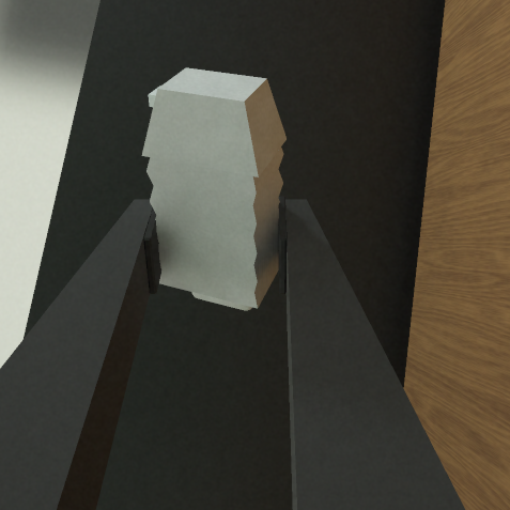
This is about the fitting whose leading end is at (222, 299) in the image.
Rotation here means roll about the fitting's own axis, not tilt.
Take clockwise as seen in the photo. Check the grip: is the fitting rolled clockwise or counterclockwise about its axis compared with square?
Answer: Clockwise
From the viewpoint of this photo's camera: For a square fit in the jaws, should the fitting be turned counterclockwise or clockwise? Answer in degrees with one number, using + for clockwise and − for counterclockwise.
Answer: -20
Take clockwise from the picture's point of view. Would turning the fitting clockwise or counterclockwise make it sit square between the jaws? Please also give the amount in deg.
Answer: Counterclockwise, 20°
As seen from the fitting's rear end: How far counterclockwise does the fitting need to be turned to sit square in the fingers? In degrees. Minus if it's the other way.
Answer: 20
